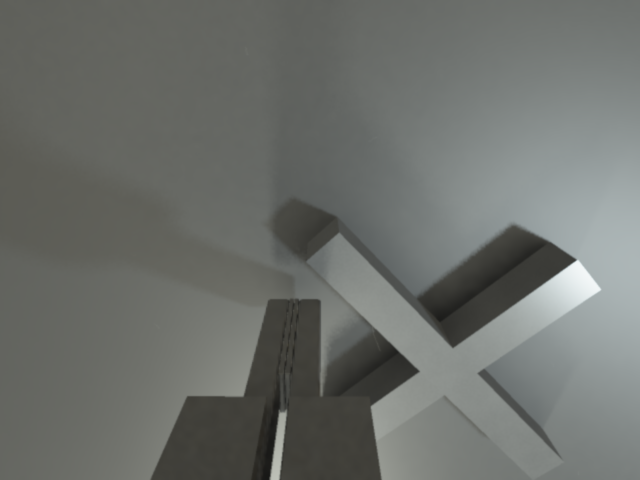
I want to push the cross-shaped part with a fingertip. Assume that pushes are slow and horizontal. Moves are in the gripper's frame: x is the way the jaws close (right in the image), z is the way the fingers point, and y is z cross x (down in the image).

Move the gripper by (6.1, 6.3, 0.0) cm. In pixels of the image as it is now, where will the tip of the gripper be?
(445, 448)

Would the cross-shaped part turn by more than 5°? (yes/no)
yes
